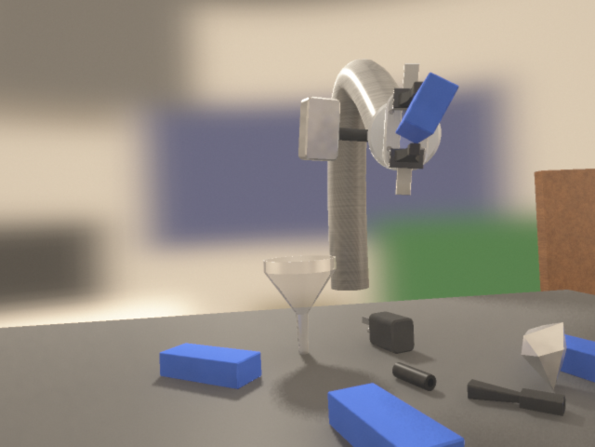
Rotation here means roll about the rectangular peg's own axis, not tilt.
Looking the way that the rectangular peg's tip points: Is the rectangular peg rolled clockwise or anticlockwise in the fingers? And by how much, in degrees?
24.6° anticlockwise
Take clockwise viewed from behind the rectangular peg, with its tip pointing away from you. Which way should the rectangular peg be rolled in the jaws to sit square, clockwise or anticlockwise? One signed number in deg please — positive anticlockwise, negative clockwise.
-24.6
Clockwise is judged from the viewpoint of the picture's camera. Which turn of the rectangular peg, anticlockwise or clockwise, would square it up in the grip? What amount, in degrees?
24.6° anticlockwise
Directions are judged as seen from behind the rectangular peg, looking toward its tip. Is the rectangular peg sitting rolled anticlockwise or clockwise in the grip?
Anticlockwise
